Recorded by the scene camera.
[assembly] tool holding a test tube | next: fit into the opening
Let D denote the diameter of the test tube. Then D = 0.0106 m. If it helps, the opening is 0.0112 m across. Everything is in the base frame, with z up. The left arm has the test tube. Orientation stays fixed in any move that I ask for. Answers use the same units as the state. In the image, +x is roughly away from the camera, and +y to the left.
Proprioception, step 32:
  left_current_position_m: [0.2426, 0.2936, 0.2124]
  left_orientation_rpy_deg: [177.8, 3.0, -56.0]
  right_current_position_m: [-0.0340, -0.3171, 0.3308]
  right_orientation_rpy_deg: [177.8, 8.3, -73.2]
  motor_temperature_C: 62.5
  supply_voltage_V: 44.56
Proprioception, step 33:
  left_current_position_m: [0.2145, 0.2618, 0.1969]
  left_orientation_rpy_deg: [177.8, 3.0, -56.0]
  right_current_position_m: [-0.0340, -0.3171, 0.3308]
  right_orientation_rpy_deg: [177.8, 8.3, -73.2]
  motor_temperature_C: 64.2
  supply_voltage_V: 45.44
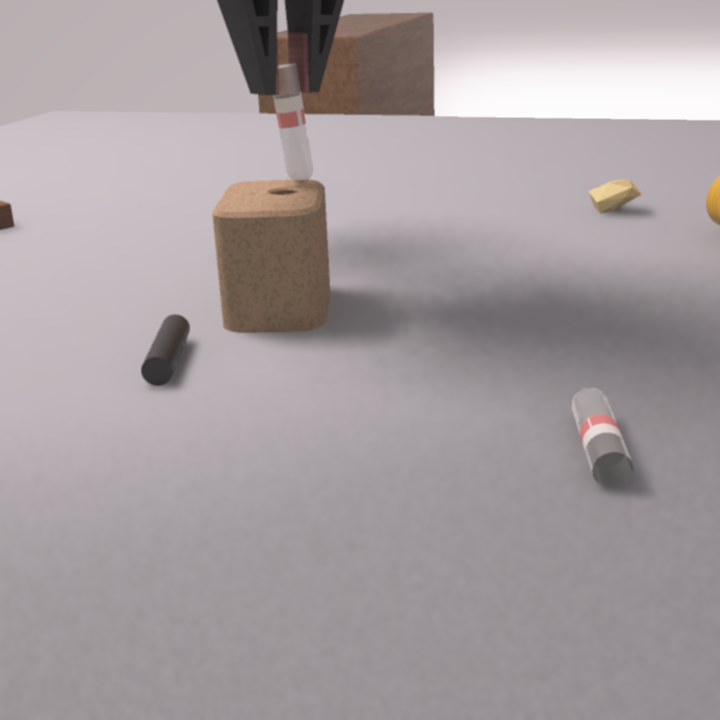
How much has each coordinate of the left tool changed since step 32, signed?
[-0.0281, -0.0318, -0.0155]
